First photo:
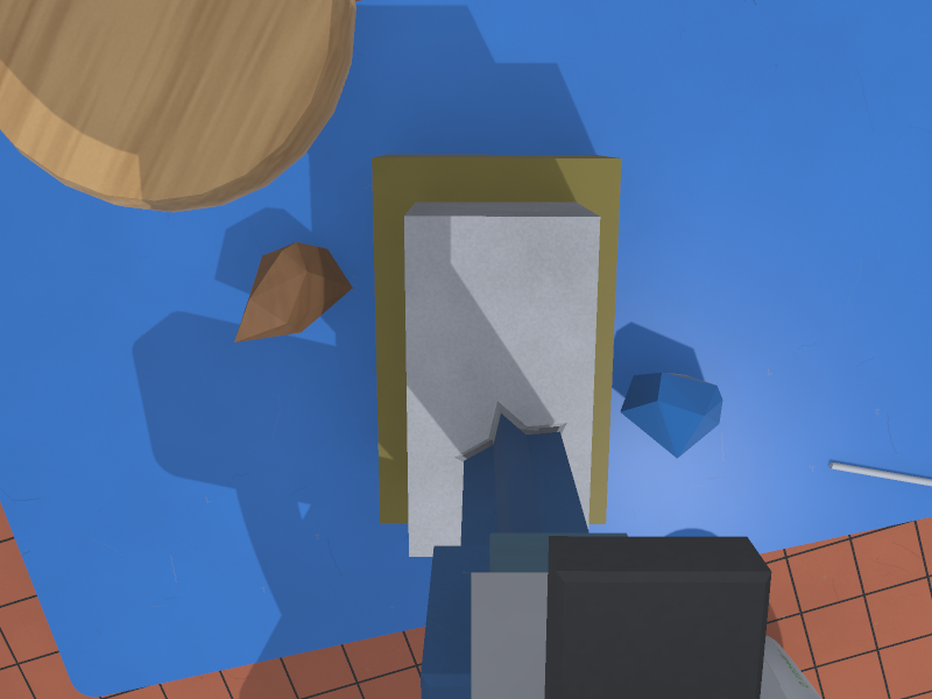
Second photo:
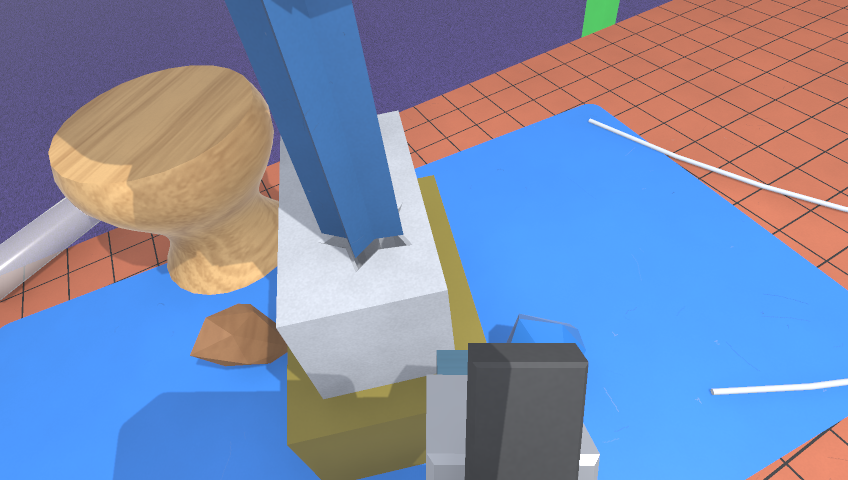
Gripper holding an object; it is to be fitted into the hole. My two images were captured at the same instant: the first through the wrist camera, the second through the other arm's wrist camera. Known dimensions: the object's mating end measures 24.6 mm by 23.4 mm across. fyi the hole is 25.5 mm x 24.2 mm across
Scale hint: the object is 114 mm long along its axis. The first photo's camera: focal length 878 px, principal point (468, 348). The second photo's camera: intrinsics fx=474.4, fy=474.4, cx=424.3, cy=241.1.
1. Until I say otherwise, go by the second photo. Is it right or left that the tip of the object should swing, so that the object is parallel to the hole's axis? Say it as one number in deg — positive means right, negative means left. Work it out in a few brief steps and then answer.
Tip at (365, 225)
50 mm back along its center line: (317, 69)
If it were straight, that would be at (319, 69)
The difference has a component of 1.8 px left
At about 4.65 px/mm, that's 1.8 / 4.65 = 0.4 mm
Its rear end leans asin(0.4 / 50) = 0° that way
Answer: 0

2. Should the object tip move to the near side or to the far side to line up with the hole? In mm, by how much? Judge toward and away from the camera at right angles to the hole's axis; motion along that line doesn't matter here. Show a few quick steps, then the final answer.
The second photo: tip at (365, 225), hole at (366, 231)
The first photo: tip at (516, 460), hole at (515, 457)
Let g be the gap along the axis, d the offset away from the second photo's camera, and s the offset to the right in the second photo
s ≈ 0.0 mm
In the second photo it looks 1.8 mm out along the axis: 0.7 g + 0.72 d = 1.8
In the first photo it looks 0.7 mm out along the axis: 0.36 g - 0.93 d + 0.05 s = 0.7
Solving: g = 2.4 mm, d = 0.2 mm
Answer: 0.2 mm to the near side
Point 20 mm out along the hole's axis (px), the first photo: (520, 488)
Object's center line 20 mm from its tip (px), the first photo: (520, 492)
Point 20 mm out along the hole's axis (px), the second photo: (352, 181)
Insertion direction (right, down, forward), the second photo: [0.11, 0.65, 0.75]
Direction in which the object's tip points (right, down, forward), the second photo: [0.11, 0.65, 0.75]
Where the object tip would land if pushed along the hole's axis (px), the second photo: (366, 230)
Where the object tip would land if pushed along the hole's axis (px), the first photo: (516, 456)

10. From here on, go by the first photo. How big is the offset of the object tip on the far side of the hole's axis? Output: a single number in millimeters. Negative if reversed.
-0.2
